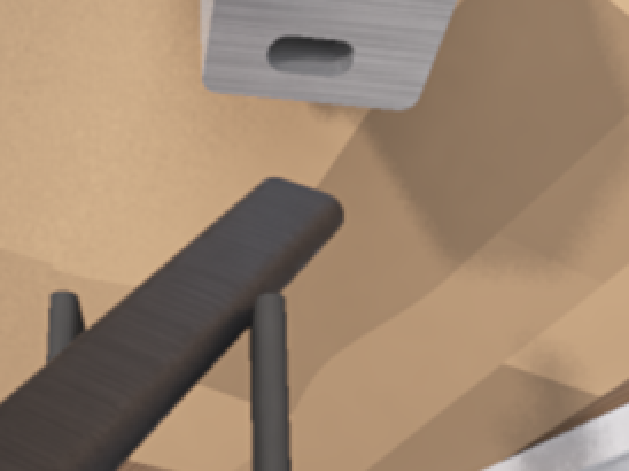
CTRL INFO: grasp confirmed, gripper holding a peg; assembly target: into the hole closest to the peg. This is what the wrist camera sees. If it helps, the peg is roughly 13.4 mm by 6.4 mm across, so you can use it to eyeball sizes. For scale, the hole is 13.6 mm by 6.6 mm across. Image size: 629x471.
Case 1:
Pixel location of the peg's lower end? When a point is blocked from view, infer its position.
(302, 203)

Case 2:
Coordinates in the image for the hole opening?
(310, 56)

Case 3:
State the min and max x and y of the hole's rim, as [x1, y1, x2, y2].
[266, 35, 355, 76]

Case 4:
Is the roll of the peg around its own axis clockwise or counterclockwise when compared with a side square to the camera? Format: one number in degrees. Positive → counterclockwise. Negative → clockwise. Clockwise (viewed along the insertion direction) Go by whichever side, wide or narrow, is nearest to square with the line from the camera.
+32

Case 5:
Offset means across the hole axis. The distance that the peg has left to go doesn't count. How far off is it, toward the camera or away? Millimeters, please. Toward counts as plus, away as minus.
-4.2 mm

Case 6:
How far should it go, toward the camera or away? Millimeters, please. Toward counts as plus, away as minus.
+4.2 mm

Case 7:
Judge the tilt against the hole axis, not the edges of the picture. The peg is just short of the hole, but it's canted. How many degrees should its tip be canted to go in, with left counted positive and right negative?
+25°

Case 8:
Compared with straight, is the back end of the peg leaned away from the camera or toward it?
Toward the camera

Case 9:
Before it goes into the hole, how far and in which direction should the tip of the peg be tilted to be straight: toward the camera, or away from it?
24° toward the camera
